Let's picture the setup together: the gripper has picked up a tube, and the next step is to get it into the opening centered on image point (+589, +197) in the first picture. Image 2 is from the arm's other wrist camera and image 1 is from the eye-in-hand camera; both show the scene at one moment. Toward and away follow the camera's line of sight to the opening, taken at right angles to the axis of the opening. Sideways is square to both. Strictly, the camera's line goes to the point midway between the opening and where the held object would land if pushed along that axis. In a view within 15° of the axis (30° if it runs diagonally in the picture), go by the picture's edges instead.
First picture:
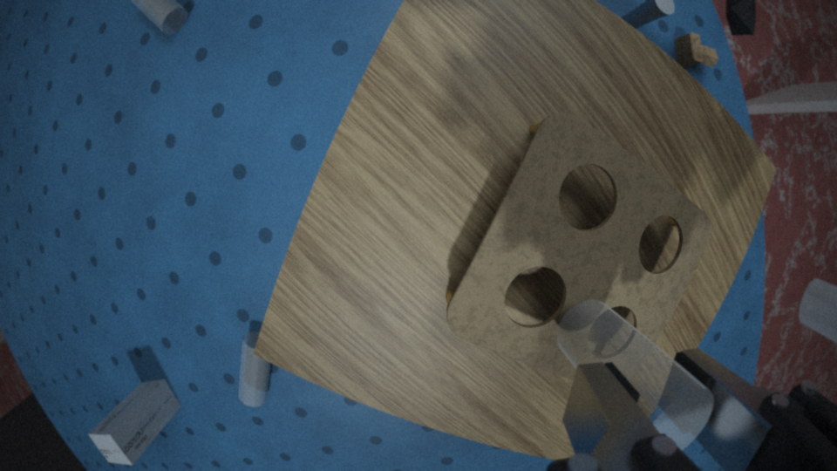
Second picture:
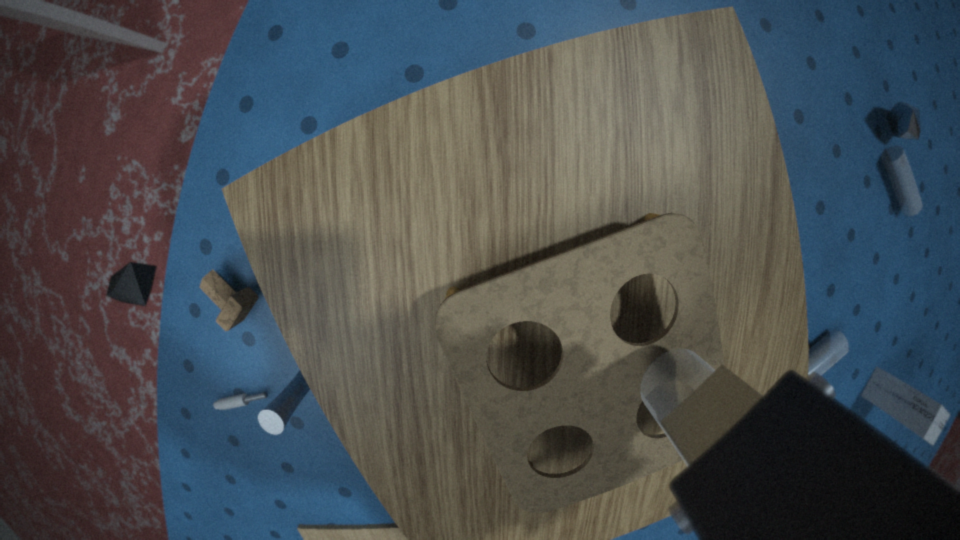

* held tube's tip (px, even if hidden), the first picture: (584,327)
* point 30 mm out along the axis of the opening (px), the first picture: (641,212)
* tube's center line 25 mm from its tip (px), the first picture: (621,366)
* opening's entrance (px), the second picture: (561,452)
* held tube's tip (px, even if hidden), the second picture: (672,380)
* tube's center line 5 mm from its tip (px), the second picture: (679,388)
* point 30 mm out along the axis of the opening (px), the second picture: (580,518)
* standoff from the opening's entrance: 8.9 mm
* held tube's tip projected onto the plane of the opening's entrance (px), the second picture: (660,367)
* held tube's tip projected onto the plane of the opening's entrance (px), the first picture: (573,316)
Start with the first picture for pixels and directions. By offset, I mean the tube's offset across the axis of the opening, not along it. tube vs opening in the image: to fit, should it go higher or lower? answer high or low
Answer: high
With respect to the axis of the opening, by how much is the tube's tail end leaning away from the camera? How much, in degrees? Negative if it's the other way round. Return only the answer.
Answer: +1
